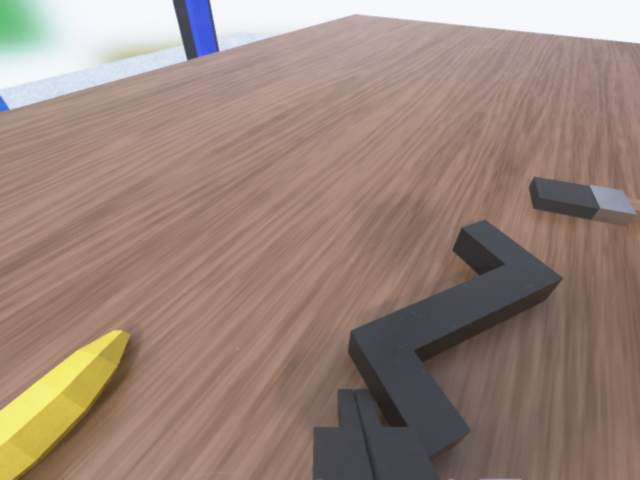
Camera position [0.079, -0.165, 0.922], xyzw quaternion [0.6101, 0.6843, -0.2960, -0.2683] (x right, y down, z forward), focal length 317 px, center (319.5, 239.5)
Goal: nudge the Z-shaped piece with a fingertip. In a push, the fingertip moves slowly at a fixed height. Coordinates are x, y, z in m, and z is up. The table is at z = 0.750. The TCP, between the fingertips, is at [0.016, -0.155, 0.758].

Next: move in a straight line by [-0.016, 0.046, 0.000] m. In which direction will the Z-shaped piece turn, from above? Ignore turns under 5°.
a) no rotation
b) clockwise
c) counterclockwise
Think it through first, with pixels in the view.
The push goes from [353, 399] to [444, 377].
In the view, it goes mostly right.
The center of mass is at [459, 313]. Projected to the push's height, it's at [457, 317].
The push's line passes below the center of mass.
Pushing right, below the center of mass, turns it counterclockwise.
Answer: c

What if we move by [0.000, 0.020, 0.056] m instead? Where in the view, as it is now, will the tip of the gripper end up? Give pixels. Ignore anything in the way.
[418, 346]
